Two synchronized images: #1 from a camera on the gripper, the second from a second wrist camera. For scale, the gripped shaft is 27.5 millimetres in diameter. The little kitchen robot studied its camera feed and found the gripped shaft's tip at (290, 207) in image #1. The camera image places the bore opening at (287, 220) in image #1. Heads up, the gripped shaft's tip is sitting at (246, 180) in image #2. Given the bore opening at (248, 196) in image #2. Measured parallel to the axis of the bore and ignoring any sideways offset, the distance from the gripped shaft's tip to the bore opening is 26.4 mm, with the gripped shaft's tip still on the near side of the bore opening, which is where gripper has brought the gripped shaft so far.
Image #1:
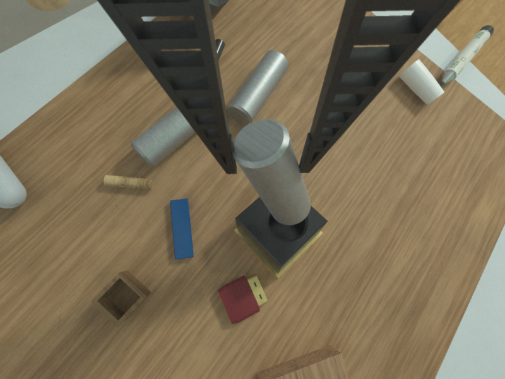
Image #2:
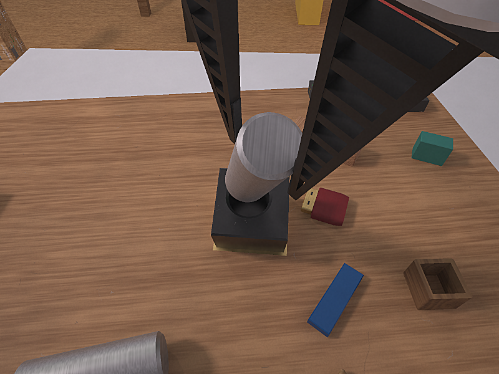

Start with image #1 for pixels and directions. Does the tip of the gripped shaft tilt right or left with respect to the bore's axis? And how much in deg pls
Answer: Right, 17°
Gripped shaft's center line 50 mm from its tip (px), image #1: (272, 169)
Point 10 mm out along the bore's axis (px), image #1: (288, 216)
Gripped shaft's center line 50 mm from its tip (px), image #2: (260, 160)
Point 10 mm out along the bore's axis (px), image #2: (248, 190)
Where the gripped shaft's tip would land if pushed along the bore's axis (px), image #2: (247, 197)
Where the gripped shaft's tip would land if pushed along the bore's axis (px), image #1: (287, 219)
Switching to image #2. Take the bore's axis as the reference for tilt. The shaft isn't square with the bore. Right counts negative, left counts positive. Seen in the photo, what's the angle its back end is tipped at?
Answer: -8°
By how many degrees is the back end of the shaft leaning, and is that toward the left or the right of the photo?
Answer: 8°, toward the right.
